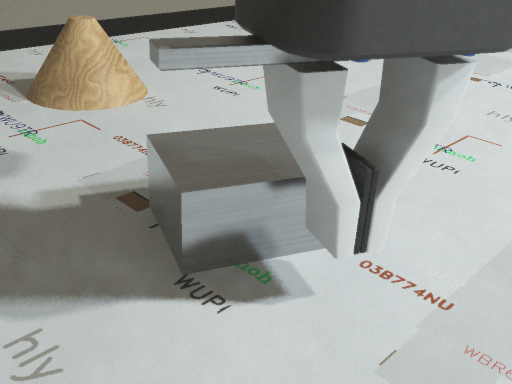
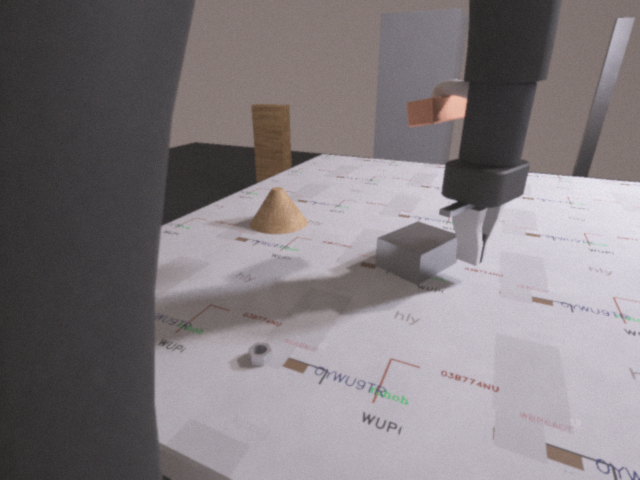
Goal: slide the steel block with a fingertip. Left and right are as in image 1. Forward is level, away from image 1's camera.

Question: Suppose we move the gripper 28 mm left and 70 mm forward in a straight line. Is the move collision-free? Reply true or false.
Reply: false
